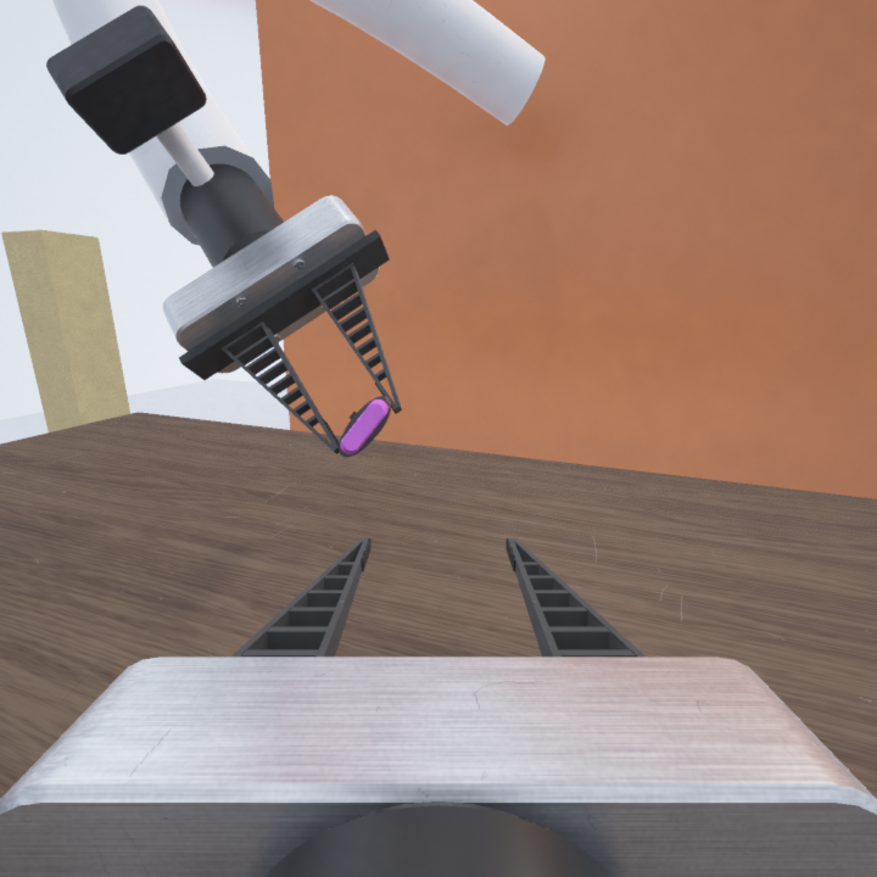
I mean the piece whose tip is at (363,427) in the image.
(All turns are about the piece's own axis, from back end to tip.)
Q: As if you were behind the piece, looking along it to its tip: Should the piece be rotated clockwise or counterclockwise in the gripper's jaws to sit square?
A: Counterclockwise

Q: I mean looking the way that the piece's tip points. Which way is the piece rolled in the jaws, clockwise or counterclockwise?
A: Clockwise

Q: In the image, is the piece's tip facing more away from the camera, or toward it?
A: Toward

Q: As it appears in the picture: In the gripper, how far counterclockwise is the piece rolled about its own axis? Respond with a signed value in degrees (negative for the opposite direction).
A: 18

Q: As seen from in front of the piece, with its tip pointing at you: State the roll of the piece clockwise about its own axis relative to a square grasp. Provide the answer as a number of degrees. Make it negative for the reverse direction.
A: -18
